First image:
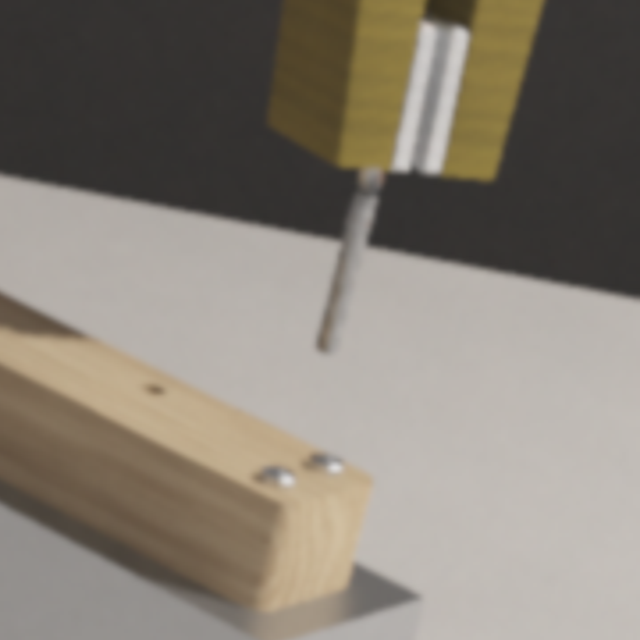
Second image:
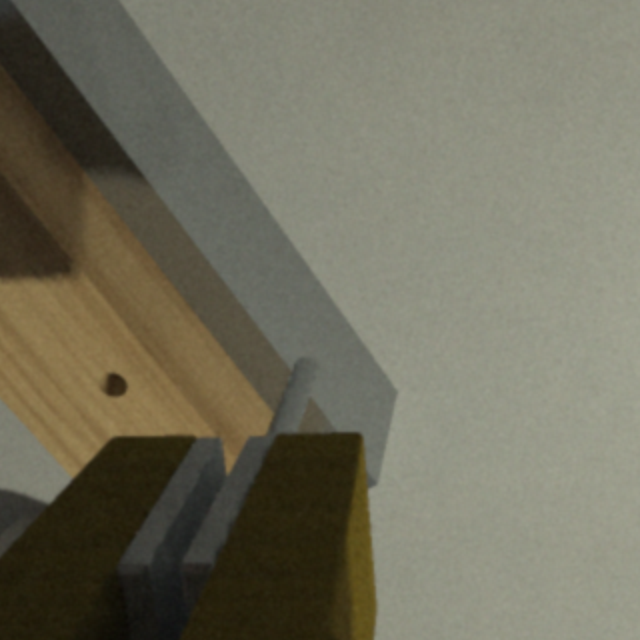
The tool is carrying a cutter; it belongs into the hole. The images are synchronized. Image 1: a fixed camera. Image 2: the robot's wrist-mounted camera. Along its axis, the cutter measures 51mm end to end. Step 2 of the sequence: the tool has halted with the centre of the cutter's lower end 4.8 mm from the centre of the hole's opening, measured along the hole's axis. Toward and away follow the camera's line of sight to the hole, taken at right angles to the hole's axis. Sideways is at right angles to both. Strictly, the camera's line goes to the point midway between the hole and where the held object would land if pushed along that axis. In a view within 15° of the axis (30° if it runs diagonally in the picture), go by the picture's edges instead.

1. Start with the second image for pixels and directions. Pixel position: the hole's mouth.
[113, 385]

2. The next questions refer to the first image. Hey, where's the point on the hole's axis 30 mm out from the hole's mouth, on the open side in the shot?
[206, 171]

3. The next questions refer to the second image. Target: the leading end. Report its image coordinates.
[307, 366]

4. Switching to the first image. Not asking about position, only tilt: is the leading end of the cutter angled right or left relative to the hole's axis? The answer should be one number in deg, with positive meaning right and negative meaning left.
0

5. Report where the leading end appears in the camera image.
[325, 351]

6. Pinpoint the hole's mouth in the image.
[151, 389]

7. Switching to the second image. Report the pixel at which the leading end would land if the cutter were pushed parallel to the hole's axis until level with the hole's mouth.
[315, 346]

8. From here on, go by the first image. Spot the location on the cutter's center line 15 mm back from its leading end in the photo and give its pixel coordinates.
[352, 245]

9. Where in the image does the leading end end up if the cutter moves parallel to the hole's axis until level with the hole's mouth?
[316, 385]

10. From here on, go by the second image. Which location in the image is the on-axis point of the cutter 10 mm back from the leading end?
[289, 412]

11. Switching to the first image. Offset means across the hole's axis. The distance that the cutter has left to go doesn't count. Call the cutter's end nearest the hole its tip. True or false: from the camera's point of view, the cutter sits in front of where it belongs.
False

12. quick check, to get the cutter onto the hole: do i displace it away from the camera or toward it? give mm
toward the camera, 18.0 mm
